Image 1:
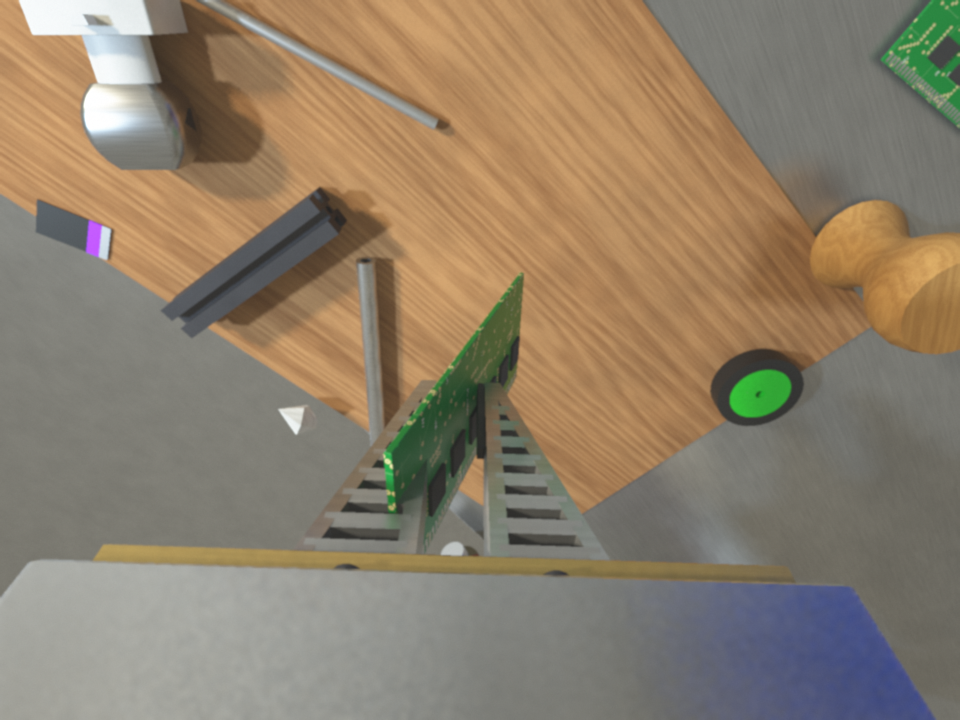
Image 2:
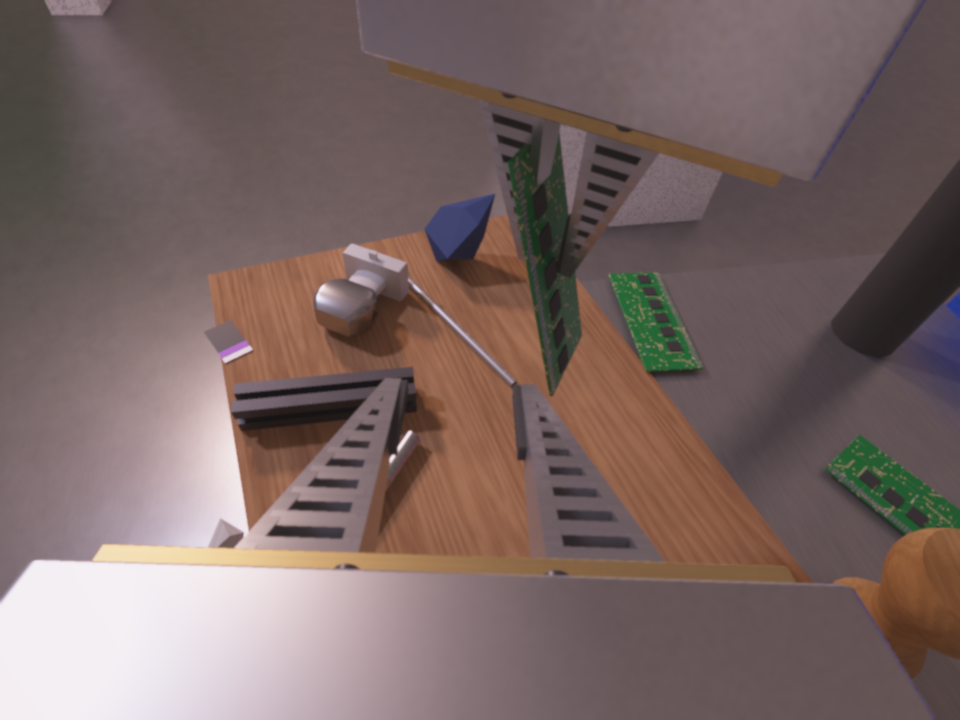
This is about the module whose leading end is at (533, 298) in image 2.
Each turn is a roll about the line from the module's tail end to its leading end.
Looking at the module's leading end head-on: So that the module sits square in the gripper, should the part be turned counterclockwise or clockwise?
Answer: Clockwise
